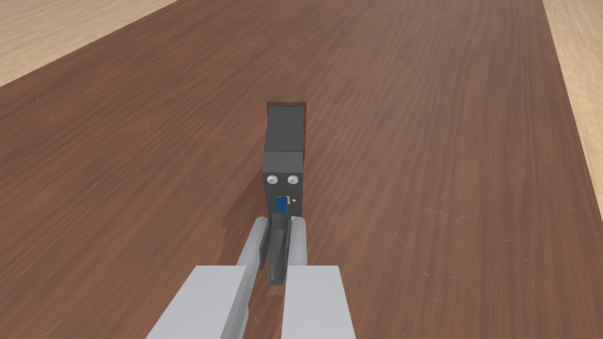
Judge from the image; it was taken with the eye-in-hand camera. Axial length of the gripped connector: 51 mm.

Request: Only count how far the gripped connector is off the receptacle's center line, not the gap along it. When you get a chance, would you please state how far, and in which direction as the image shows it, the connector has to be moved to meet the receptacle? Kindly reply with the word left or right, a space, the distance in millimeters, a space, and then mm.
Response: right 1.2 mm
